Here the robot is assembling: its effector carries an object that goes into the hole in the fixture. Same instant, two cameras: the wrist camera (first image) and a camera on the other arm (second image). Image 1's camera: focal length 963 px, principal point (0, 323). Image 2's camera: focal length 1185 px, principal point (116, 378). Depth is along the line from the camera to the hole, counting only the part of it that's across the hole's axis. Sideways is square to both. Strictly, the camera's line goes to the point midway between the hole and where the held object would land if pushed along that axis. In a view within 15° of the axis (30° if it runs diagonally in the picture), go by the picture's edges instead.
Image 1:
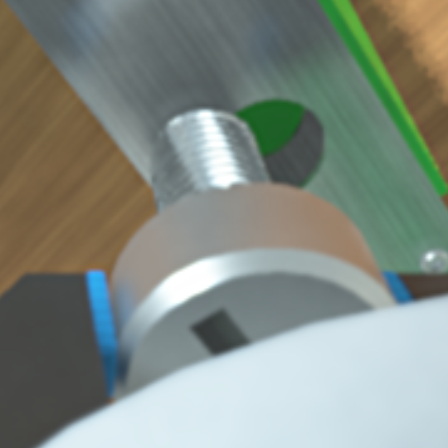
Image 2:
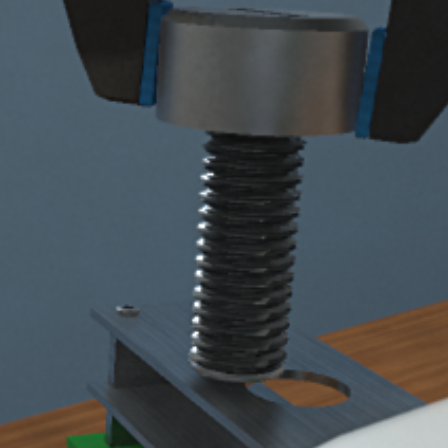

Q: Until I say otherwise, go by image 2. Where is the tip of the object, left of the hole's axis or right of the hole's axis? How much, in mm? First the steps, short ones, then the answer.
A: Tip at (236, 367), hole at (297, 387)
Gap along the axis ≈ 1.9 mm
Pushed straight in, it lands at (235, 378)
Its miss has a component of 62.7 px left
Scale that way ≈ 6.26 px/mm
Offset = 62.7 / 6.26 = 10.0 mm
Final answer: Left, 10.0 mm

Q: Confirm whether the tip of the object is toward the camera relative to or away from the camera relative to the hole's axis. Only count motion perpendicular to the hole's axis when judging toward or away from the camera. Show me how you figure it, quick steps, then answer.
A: Image 2: tip at (236, 367), hole at (297, 387)
Image 1: tip at (202, 157), hole at (268, 152)
Let g be the gap along the axis, d the offset away from image 2's camera, and s the offset to the right in image 2
s ≈ -10.0 mm
In image 2 it looks 2.2 mm out along the axis: 0.94 g + 0.33 d + 0.01 s = 2.2
In image 1 it looks -3.3 mm out along the axis: 0.46 g - 0.84 d + 0.3 s = -3.3
Solving: g = 1.9 mm, d = 1.4 mm
Final answer: Away

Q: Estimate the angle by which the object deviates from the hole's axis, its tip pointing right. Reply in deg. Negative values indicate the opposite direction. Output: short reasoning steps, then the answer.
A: Tip at (236, 367)
50 mm back along its center line: (262, 46)
If it were straight, that would be at (265, 47)
The difference has a component of 3.1 px left
At about 6.83 px/mm, that's 3.1 / 6.83 = 0.5 mm
Its rear end leans asin(0.5 / 50) = 1° that way, so its tip points right
Final answer: 1
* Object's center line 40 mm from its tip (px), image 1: (239, 304)
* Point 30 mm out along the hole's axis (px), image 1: (310, 253)
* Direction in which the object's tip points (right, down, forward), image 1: [0.06, -0.57, 0.82]
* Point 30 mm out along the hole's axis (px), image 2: (317, 201)
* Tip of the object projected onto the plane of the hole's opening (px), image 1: (200, 151)

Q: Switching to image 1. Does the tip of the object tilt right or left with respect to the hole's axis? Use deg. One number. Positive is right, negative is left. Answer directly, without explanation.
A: 0

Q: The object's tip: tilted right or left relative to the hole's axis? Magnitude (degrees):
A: 0°
